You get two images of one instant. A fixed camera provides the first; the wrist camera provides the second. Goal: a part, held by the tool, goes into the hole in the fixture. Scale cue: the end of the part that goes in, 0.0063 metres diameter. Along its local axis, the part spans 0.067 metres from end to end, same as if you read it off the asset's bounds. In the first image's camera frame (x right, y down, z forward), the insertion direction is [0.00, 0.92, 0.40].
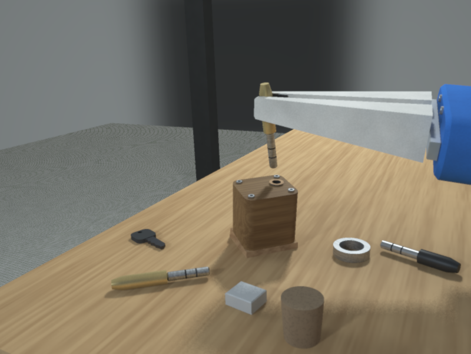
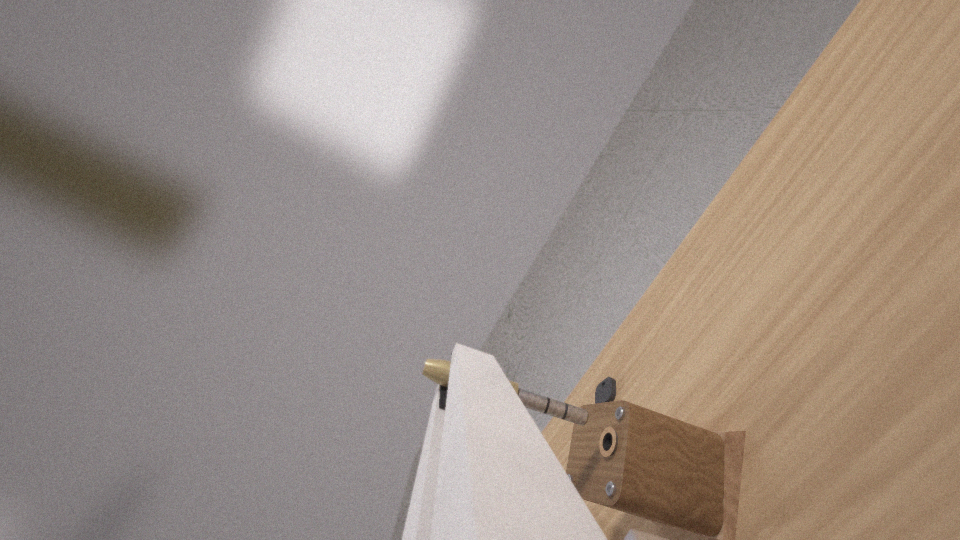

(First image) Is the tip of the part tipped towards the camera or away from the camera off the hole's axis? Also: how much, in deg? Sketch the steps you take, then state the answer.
If it were straight, the part would be seen about 68° from end-on
It's seen about 65° from end-on
Its rear end leans 68 - 65 = 3° towards the camera, so its tip points away from the camera
Answer: away, 3°

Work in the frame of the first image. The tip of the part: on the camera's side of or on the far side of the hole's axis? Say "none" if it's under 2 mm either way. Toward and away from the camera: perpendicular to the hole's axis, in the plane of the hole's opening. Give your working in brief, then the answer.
The first image: tip at (273, 167), hole at (276, 181)
The second image: tip at (586, 418), hole at (607, 441)
Let g be the gap along the axis, d the offset away from the first image's camera, and s the offset to the right in the first image
s ≈ -2.7 mm
In the first image it looks 11.6 mm out along the axis: 0.91 g + 0.41 d = 11.6
In the second image it looks -5.8 mm across the axis (down is positive): -0.96 d + 0.27 s = -5.8
Solving: g = 10.4 mm, d = 5.3 mm
Answer: far side

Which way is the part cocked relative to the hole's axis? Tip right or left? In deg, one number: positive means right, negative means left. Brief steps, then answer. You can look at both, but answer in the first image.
Tip at (273, 167)
50 mm back along its center line: (267, 106)
If it were straight, that would be at (276, 105)
The difference has a component of 8.9 px left
At about 1.34 px/mm, that's 8.9 / 1.34 = 6.6 mm
Its rear end leans asin(6.6 / 50) = 8° that way, so its tip points right
Answer: 8
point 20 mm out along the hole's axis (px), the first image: (277, 158)
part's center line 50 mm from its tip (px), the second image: (466, 379)
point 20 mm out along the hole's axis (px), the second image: (562, 426)
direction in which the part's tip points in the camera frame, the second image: [0.95, 0.31, 0.02]
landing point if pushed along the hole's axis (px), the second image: (609, 426)
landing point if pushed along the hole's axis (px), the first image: (273, 179)

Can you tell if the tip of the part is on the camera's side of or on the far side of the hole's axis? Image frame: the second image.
far side

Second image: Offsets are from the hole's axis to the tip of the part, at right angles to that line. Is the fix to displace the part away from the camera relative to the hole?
No
